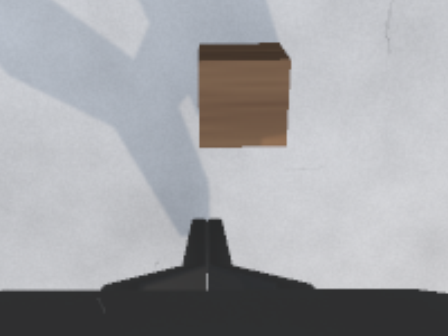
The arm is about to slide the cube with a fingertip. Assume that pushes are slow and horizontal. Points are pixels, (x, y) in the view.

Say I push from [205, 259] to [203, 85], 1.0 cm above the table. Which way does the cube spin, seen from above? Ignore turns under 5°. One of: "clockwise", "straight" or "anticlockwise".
clockwise

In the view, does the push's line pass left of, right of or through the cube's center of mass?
Left of it

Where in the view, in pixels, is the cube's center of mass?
[240, 93]

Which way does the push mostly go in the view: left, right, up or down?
up
